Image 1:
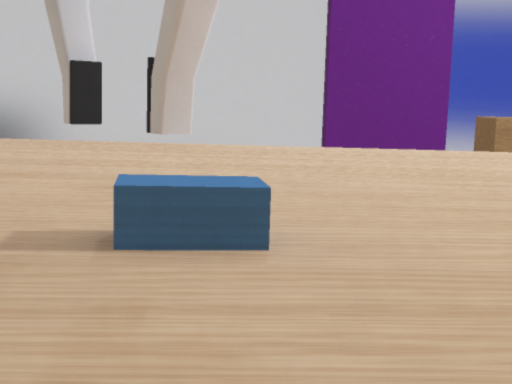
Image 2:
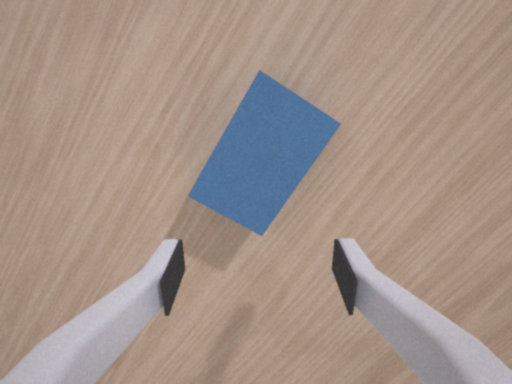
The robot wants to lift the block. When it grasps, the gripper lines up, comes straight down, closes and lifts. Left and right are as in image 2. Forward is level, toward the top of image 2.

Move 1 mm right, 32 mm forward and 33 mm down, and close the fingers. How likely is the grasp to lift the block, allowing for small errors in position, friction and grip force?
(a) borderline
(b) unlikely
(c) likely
c

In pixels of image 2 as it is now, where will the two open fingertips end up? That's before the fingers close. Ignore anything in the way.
(195, 160) and (324, 159)
